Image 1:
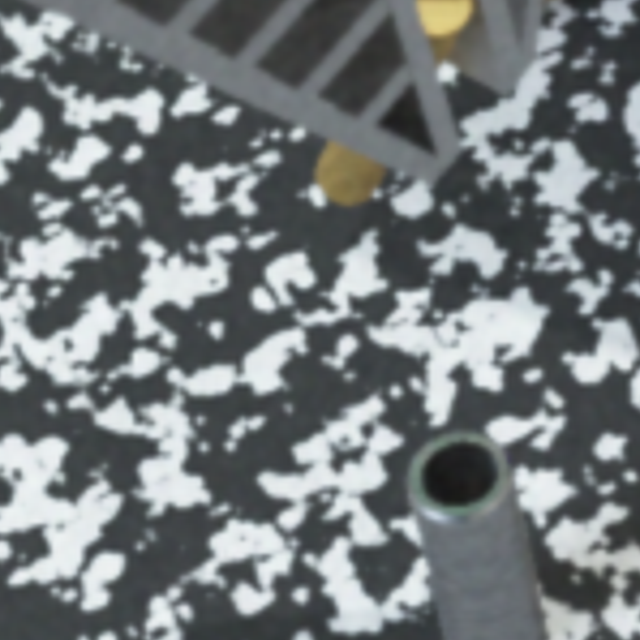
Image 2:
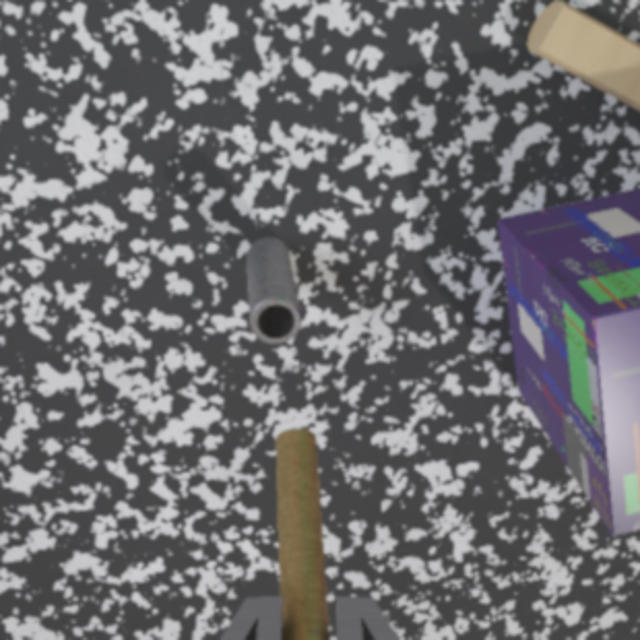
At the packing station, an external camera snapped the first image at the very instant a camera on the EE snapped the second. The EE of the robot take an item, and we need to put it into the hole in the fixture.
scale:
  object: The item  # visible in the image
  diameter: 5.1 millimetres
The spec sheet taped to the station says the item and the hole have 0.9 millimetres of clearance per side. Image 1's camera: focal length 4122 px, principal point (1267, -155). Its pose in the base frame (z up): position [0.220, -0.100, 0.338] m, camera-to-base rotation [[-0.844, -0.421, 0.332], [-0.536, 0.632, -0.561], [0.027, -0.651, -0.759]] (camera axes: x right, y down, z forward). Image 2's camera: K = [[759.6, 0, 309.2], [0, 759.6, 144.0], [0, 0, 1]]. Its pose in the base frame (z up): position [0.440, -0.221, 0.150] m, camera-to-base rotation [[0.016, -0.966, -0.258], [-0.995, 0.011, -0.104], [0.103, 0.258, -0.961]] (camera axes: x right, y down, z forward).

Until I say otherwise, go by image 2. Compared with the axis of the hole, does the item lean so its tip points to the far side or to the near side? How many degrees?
Near side, 24°

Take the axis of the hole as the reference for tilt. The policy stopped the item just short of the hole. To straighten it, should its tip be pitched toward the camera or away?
Its tip should be pitched away from the camera.

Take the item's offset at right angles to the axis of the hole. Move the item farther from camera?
Yes

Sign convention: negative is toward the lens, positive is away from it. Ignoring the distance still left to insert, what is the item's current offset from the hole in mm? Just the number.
-5.2
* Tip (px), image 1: (347, 175)
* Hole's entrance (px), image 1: (459, 474)
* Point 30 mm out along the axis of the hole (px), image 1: (414, 276)
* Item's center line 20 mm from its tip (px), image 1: (392, 87)
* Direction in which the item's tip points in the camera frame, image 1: [-0.36, 0.40, 0.84]
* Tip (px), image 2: (296, 438)
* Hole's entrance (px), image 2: (276, 321)
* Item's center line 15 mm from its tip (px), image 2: (302, 566)
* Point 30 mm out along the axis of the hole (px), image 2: (289, 425)
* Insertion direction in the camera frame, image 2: [-0.10, -0.26, 0.96]
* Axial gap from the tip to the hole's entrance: 40.1 mm
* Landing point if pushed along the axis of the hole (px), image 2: (276, 294)
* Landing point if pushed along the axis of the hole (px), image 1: (413, 446)
